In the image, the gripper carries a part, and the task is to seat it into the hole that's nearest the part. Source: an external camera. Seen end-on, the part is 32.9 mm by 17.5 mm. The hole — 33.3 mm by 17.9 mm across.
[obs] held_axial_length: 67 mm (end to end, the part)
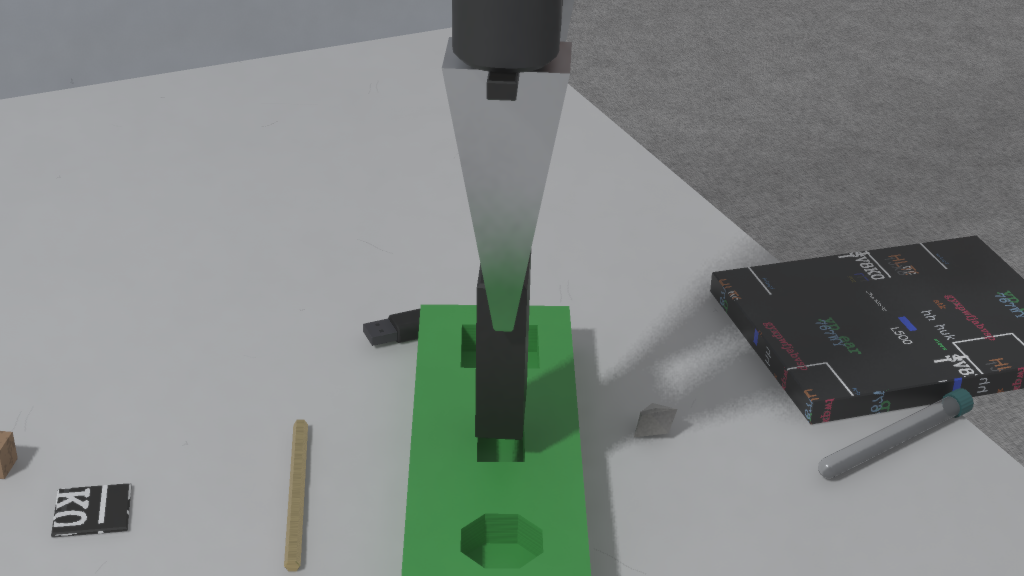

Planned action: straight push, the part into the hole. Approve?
Not yet. Turn the part 4 degrees counterclockwise, as seen from its tail end. Then push it straight in.
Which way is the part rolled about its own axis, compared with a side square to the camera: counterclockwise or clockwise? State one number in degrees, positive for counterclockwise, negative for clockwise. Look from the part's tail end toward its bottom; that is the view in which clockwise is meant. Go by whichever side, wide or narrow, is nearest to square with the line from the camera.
-3
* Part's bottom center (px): (501, 414)
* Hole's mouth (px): (500, 434)
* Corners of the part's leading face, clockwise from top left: (484, 389), (523, 391), (519, 439), (478, 437)
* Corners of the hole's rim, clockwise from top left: (477, 408), (523, 409), (525, 462), (477, 461)
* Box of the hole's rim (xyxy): [477, 408, 525, 462]
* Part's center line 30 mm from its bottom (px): (502, 348)
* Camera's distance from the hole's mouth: 59.0 cm
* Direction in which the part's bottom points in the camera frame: [-0.02, 0.85, 0.53]
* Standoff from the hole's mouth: 9.6 mm
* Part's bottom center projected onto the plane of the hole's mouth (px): (501, 434)
